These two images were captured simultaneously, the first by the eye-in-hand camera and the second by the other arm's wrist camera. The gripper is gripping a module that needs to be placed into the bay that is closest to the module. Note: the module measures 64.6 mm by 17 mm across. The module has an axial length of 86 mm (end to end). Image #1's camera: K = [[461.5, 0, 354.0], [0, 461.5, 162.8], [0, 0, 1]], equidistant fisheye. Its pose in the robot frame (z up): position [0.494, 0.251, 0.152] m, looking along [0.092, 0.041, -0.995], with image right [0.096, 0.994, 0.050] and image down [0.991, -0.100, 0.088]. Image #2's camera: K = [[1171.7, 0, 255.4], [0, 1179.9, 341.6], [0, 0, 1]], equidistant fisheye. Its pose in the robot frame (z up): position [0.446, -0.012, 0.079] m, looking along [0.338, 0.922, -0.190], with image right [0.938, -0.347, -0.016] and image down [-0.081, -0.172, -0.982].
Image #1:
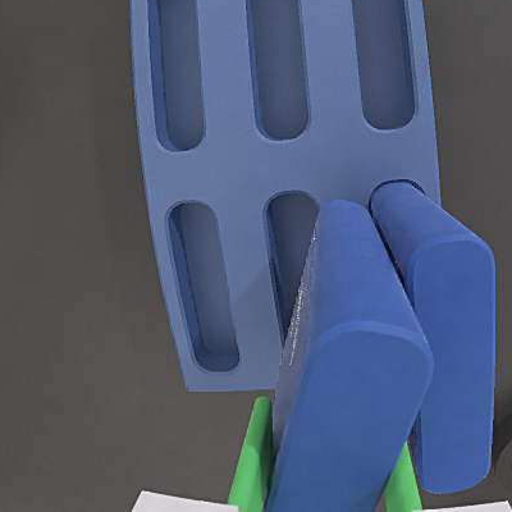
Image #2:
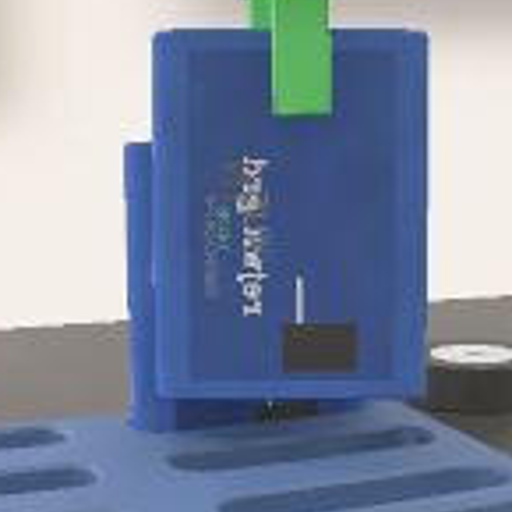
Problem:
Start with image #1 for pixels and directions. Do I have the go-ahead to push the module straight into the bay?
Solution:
Not yet. Roll the module 20° counterclockwise, as seen from its back end. Move the module 7.8 mm left and 1.8 mm farther from the camera. Then slide it straight in.
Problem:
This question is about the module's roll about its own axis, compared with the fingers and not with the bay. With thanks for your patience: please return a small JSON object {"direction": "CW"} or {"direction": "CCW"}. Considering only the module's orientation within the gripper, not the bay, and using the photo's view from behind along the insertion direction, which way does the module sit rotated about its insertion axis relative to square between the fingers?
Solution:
{"direction": "CW"}
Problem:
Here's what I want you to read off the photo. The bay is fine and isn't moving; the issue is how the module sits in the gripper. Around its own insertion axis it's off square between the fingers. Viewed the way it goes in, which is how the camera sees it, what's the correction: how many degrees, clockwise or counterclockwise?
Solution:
12 degrees counterclockwise
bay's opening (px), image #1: (301, 287)
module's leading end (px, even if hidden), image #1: (324, 297)
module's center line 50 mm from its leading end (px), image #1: (324, 382)
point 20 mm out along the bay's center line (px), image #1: (297, 310)
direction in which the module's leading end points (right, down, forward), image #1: [-0.06, -0.10, 0.99]
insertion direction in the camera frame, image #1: [-0.05, -0.09, 0.99]
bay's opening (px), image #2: (304, 447)
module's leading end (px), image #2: (290, 393)
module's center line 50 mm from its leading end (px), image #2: (290, 184)
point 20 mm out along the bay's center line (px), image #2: (303, 364)
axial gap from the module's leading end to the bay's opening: 11.2 mm
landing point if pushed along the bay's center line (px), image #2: (291, 438)
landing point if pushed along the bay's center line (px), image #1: (324, 285)
